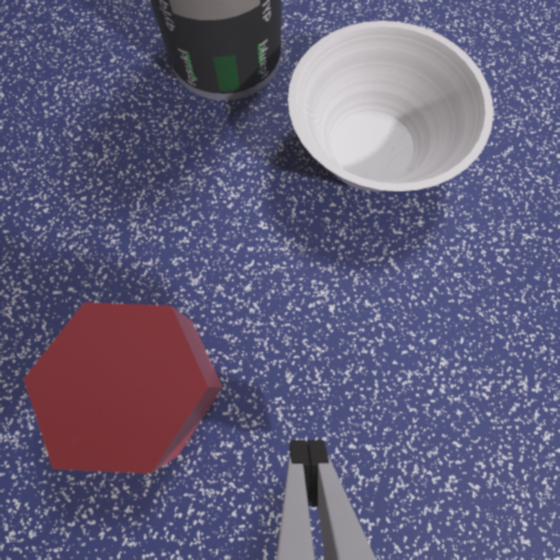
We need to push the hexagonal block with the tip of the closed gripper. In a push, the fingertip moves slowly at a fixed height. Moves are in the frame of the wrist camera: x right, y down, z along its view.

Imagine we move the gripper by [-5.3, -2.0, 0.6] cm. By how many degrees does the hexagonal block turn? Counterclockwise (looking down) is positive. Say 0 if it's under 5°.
0
